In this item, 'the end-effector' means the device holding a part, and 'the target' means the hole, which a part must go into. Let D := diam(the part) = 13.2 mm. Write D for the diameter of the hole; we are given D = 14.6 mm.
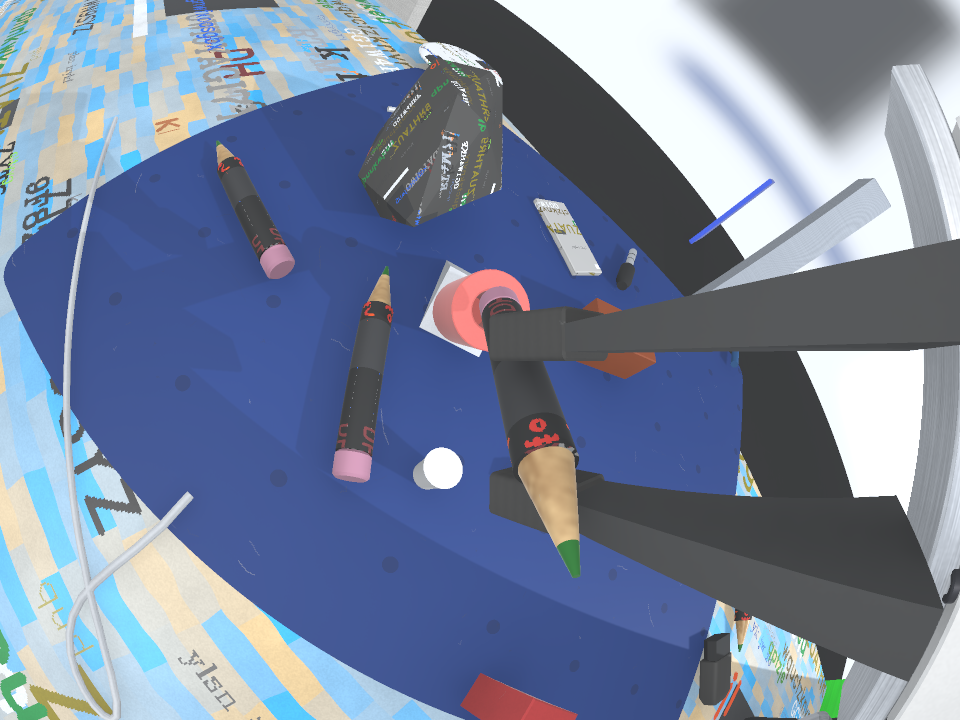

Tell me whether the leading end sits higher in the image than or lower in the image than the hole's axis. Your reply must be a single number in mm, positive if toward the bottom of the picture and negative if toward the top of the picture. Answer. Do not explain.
-2
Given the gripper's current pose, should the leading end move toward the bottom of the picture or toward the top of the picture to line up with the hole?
down
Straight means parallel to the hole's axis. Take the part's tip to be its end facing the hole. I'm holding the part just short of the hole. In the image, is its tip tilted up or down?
Up
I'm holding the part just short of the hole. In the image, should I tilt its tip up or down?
Down
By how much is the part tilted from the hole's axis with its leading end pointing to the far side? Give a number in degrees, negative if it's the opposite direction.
13
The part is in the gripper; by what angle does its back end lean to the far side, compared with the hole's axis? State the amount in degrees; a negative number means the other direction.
-13
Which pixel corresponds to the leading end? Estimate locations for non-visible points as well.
[498, 302]
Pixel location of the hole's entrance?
[492, 310]
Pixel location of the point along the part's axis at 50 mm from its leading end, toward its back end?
[527, 401]
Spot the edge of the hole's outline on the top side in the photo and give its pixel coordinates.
[490, 289]
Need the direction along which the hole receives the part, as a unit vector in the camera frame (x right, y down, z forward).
[-0.28, -0.10, 0.95]
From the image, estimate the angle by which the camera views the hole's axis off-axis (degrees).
18°
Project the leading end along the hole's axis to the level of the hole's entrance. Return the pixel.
[489, 303]
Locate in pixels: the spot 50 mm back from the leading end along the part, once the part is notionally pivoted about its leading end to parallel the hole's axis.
[573, 295]
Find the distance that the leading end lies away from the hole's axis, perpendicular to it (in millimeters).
2 mm
